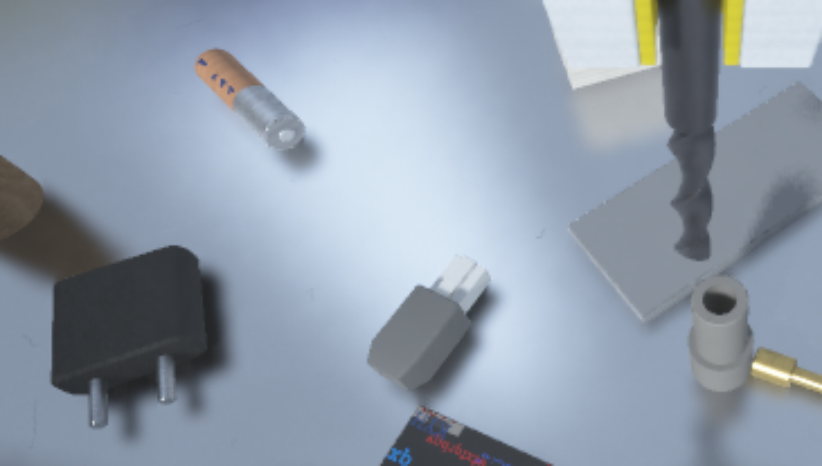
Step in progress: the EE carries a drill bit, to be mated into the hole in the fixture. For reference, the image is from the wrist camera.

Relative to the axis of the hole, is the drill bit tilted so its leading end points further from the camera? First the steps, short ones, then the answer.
Leading end at [692, 251]
50 mm back along its center line: [690, 131]
If it were straight, that would be at [678, 104]
The difference has a component of 25.8 px nearer to the camera
At about 4.46 px/mm, that's 25.8 / 4.46 = 5.8 mm
Its back end leans asin(5.8 / 50) = 7° that way, so its leading end points further from the camera
Final answer: Yes

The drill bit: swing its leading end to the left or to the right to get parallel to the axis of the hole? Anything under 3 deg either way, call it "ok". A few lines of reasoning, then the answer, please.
Leading end at [692, 251]
50 mm back along its center line: [690, 131]
If it were straight, that would be at [678, 104]
The difference has a component of 10.6 px to the right
At about 5.79 px/mm, that's 10.6 / 5.79 = 1.8 mm
Its back end leans asin(1.8 / 50) = 2° that way, so its leading end points to the left
Final answer: ok

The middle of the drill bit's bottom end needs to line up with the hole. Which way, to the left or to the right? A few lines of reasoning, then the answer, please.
Leading end at [692, 251], hole at [719, 299]
Gap along the axis ≈ 23.0 mm
Pushed straight in, it lands at [696, 297]
Its miss has a component of 23.4 px to the left
Scale that way ≈ 3.85 px/mm
Offset = 23.4 / 3.85 = 6.1 mm
Final answer: Right
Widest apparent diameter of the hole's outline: 34 px
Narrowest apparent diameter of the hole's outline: 30 px
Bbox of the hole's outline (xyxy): [702, 284, 736, 314]
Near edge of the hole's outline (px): [720, 314]
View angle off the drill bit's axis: 24 deg
